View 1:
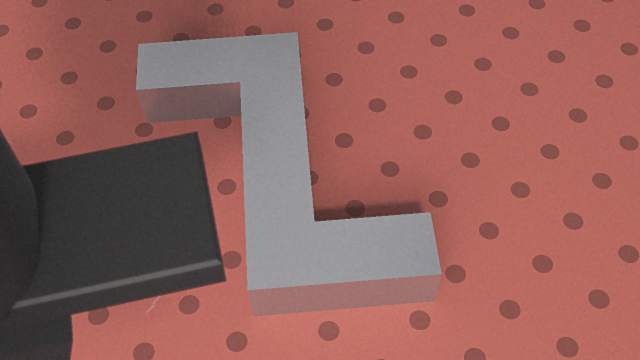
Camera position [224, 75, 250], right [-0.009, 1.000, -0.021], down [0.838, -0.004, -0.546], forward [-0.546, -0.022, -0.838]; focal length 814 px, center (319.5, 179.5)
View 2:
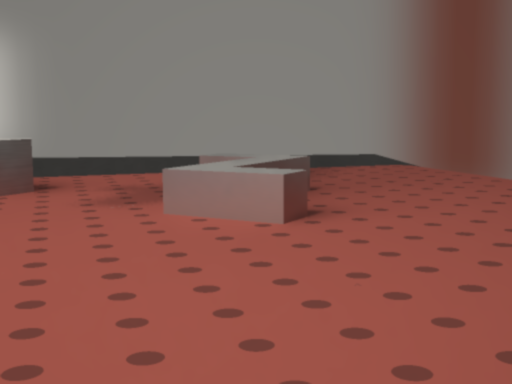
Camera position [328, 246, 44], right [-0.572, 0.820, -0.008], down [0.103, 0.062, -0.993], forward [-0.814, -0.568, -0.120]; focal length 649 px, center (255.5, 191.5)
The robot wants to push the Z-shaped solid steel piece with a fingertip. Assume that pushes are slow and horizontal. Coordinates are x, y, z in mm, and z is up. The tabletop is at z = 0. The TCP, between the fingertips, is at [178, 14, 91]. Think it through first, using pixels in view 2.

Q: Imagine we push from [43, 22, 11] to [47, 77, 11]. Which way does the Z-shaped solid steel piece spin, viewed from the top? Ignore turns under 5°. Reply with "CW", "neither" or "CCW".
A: Center of mass: [245, 181]
Path: [218, 173] to [300, 178]
Looking along the push, its line passes 16 mm left of the center of mass.
Pushing on the left turns it clockwise.
Answer: CW
